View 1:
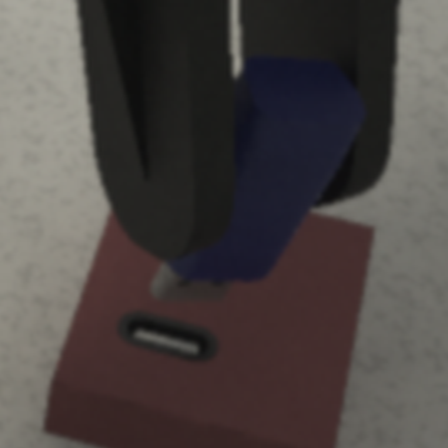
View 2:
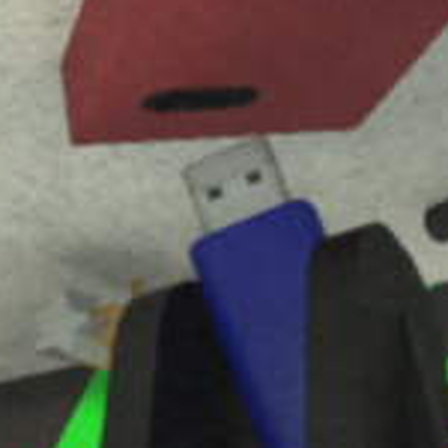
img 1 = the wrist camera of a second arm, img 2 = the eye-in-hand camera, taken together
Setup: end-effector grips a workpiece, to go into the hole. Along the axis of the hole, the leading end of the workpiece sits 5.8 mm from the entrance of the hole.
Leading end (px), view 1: (186, 293)
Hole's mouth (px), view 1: (167, 336)
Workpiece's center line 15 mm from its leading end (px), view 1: (242, 197)
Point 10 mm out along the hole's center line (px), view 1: (183, 271)
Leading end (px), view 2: (223, 154)
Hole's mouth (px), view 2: (201, 99)
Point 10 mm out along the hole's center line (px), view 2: (219, 203)
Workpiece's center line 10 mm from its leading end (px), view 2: (263, 258)
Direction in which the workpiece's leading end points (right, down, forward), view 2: [-0.36, -0.89, 0.27]
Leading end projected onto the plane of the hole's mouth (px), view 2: (212, 93)
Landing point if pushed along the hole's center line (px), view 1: (177, 330)

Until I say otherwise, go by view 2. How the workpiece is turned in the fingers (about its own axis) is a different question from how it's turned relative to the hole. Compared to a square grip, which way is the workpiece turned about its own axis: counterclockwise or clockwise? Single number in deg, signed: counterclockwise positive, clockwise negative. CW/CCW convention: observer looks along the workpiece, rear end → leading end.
-17

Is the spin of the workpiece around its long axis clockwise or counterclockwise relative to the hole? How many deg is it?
27° counterclockwise

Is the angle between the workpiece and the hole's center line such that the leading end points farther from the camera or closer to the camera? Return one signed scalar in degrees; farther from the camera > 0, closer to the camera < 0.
-4

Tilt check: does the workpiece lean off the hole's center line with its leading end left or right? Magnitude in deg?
11° left

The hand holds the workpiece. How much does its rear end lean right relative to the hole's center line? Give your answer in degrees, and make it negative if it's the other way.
11

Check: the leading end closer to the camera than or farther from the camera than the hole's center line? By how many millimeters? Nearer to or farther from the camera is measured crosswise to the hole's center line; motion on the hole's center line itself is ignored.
0.8 mm closer

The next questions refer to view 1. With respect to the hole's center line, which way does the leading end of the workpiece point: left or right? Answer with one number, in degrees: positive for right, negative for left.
-11
